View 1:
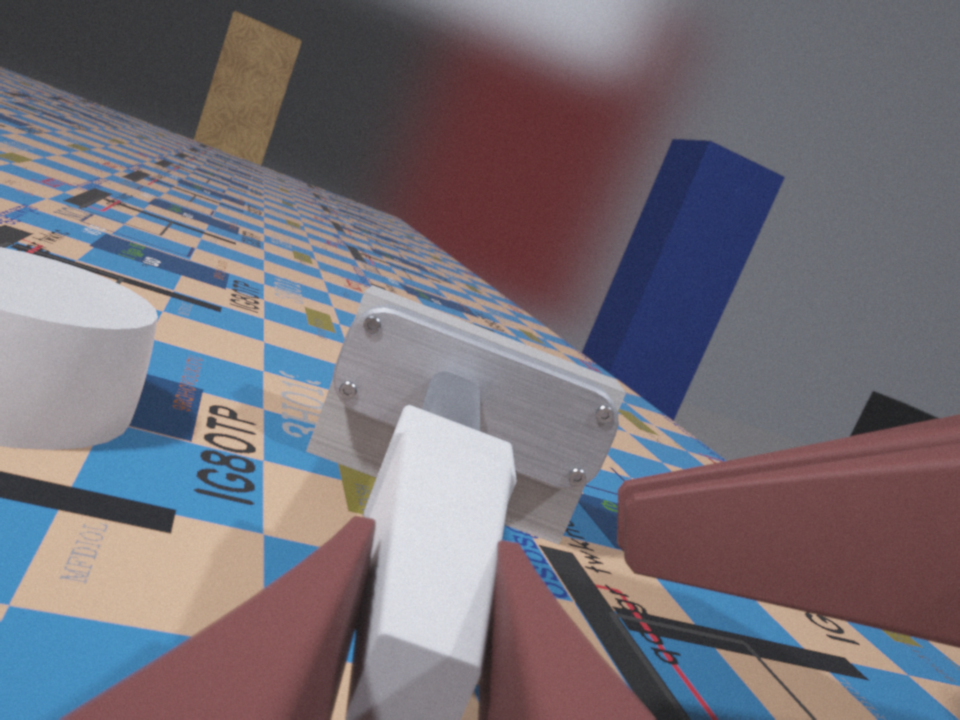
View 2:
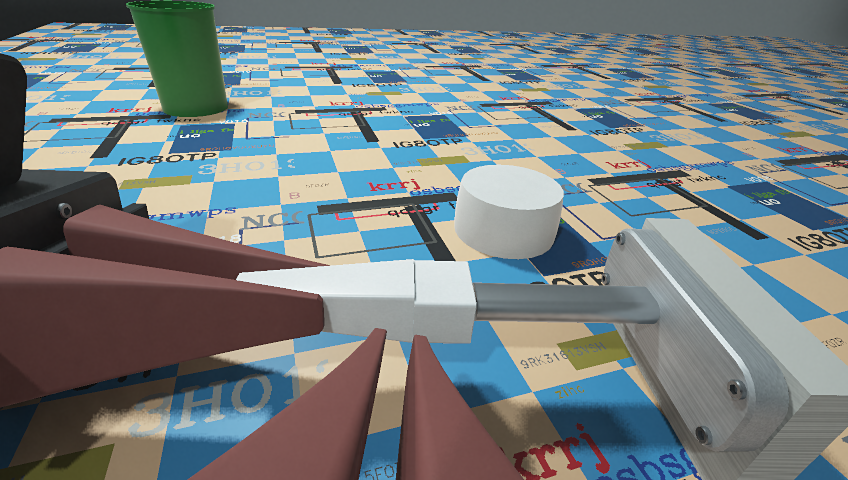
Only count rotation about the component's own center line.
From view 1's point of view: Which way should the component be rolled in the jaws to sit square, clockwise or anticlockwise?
anticlockwise
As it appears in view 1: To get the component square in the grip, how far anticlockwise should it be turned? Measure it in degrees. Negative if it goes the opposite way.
11
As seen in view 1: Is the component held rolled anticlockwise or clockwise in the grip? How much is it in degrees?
clockwise, 11°
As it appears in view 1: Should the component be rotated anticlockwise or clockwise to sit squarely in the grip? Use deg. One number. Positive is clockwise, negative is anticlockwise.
-11
